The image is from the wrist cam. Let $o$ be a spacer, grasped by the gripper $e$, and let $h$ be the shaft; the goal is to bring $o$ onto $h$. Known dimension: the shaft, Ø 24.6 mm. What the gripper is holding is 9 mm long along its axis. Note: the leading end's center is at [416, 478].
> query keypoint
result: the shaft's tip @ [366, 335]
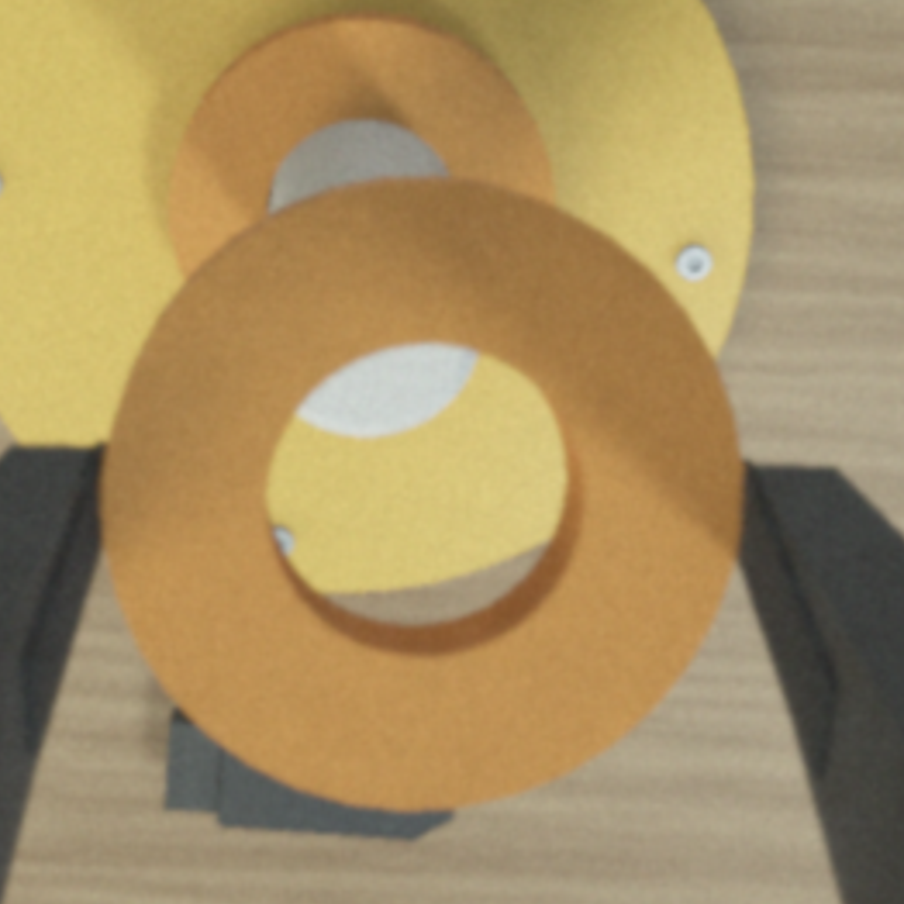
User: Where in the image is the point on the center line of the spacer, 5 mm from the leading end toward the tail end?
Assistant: [422, 492]

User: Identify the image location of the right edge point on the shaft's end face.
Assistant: [463, 328]

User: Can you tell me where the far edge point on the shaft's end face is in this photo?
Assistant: [372, 425]

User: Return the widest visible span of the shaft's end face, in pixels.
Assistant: 194

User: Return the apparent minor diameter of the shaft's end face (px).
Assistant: 183

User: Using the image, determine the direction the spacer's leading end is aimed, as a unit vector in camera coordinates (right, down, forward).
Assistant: [-0.07, -0.13, 0.99]

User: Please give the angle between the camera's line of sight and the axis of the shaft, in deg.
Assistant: 19

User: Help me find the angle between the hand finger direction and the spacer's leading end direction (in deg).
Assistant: 16

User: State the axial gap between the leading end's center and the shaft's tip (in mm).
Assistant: 38.3

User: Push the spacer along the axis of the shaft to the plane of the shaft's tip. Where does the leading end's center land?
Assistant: [402, 333]

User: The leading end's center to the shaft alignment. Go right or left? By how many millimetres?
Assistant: 3.8 mm left

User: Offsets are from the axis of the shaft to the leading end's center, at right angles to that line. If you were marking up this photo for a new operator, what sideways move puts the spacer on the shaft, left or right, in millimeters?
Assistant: Left, 3.8 mm

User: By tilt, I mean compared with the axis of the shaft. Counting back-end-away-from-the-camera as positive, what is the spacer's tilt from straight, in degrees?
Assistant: -10 degrees

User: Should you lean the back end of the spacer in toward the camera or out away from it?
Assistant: away
